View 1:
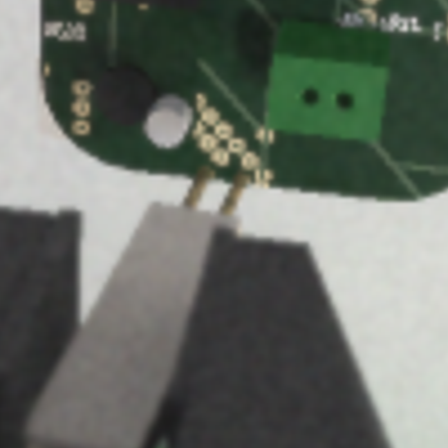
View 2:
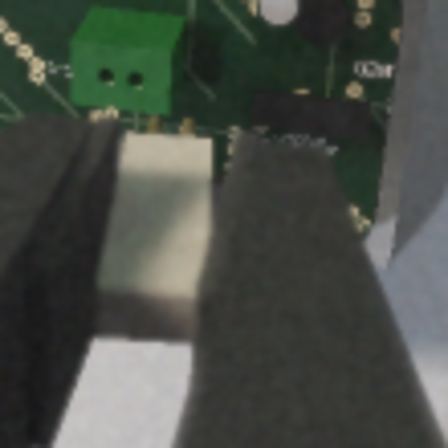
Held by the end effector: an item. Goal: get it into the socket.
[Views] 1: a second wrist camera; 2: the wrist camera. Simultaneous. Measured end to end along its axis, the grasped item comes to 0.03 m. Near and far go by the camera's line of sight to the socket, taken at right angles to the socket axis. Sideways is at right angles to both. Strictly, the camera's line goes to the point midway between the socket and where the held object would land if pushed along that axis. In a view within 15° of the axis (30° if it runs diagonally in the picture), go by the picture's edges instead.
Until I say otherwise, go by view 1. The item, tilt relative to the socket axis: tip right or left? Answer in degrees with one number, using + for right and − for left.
6.4

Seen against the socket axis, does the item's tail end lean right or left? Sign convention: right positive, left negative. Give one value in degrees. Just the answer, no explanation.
-6.4

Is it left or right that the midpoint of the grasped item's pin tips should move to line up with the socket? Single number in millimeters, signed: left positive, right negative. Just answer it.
-6.0

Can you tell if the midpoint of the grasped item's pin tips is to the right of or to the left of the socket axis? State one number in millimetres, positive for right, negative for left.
-6.0

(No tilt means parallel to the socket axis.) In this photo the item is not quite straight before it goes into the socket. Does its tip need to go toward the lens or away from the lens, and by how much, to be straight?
Away from the lens, 7.3°

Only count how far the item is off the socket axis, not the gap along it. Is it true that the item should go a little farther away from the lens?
No

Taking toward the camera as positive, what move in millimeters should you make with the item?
2.7 mm
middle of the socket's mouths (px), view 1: (326, 98)
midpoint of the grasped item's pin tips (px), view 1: (223, 176)
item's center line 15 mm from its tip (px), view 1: (161, 301)
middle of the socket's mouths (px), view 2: (120, 78)
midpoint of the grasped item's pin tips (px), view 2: (172, 123)
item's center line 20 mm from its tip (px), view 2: (159, 236)
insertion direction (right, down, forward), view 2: [0.08, -0.48, 0.87]
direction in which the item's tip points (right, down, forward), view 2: [-0.05, -0.39, 0.92]
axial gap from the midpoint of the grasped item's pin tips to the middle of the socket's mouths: 10.9 mm
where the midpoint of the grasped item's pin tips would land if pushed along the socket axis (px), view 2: (194, 65)
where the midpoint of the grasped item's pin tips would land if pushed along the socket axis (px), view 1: (241, 114)

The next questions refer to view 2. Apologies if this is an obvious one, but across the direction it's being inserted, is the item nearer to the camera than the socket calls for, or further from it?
nearer
